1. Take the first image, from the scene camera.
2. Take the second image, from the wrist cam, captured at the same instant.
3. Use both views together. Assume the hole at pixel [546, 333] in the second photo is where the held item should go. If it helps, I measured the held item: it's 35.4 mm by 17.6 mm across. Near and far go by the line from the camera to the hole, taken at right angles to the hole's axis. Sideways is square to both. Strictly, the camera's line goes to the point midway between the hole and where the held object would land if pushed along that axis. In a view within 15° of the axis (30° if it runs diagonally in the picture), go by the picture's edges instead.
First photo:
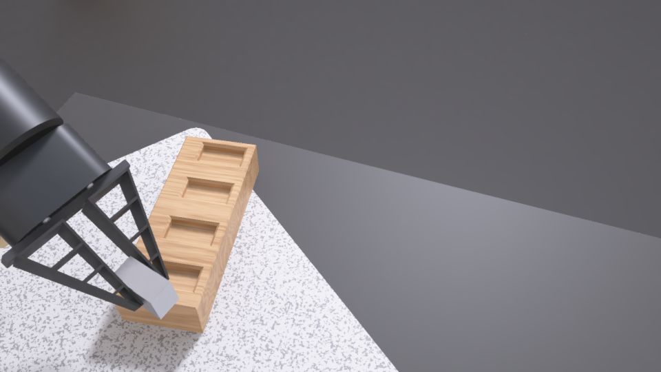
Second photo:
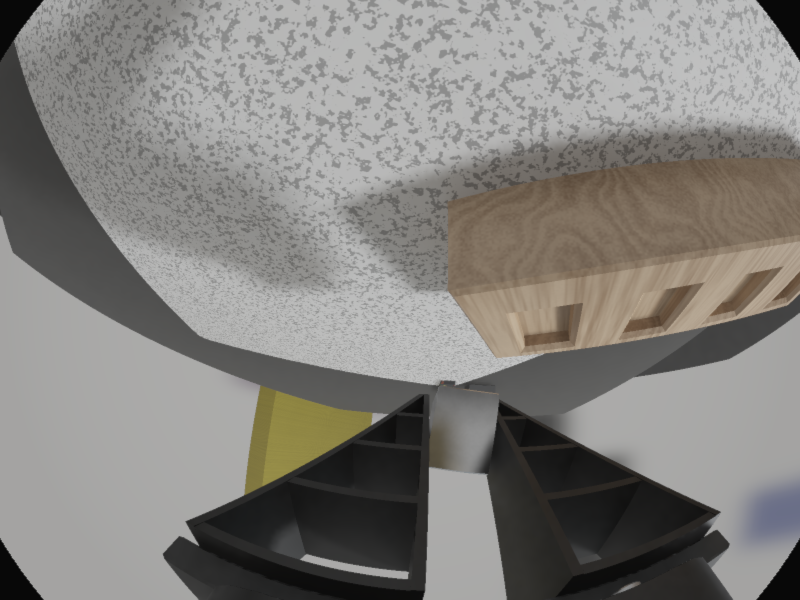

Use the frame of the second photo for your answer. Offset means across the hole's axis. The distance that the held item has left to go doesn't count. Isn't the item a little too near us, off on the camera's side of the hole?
No

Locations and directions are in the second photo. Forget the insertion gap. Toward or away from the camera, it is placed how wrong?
Too far away from the camera

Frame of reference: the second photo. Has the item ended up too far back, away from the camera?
Yes

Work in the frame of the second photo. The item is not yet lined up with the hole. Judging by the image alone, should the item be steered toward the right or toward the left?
Toward the right

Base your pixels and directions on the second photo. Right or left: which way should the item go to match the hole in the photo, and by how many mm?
Right, 29.9 mm

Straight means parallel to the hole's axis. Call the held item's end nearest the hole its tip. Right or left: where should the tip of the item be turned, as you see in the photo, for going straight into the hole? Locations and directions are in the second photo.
left

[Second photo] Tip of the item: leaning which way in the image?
Right

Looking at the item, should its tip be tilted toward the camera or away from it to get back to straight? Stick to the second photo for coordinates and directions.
toward

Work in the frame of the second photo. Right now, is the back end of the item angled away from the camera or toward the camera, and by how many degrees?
Toward the camera, 3 degrees
